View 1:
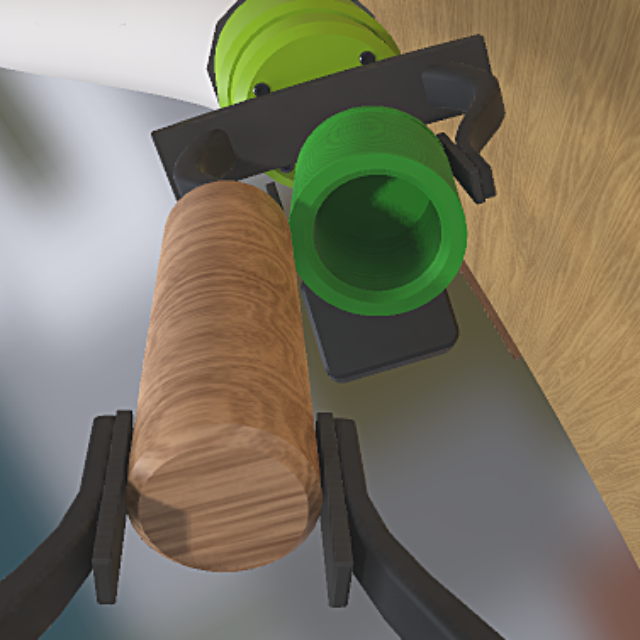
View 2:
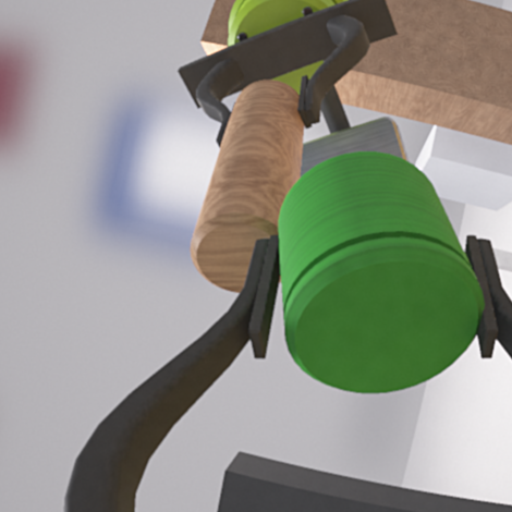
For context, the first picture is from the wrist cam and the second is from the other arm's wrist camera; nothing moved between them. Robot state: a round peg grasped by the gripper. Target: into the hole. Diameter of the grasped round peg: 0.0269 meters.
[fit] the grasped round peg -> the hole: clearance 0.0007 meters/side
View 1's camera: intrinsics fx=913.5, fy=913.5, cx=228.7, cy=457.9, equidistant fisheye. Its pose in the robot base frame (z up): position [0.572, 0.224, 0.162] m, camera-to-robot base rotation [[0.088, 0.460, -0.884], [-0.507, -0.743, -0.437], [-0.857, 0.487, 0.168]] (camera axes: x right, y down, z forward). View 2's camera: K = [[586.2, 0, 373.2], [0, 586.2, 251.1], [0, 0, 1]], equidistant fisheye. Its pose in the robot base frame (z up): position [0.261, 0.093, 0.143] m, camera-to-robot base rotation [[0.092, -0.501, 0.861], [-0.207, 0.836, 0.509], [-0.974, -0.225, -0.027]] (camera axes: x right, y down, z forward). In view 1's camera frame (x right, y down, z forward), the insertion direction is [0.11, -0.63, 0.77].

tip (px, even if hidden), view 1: (227, 235)
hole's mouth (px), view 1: (377, 238)
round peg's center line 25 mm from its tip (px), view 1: (226, 290)
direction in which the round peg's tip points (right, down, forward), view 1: [0.00, -0.63, 0.78]
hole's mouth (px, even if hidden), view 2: (360, 224)
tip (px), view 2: (240, 260)
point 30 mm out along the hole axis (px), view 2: (345, 164)
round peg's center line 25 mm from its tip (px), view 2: (250, 204)
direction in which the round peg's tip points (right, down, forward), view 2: [0.06, 0.63, -0.77]
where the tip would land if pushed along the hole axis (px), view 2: (240, 272)
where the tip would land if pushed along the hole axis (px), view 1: (229, 226)
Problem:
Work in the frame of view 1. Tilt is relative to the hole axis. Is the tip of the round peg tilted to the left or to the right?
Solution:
The tip is tilted to the left.
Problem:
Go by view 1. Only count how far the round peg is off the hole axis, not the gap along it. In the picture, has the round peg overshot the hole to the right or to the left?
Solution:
It has overshot to the left.
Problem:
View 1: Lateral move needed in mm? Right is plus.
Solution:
32 mm
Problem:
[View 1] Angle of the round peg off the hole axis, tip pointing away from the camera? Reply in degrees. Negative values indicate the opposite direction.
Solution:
0.4
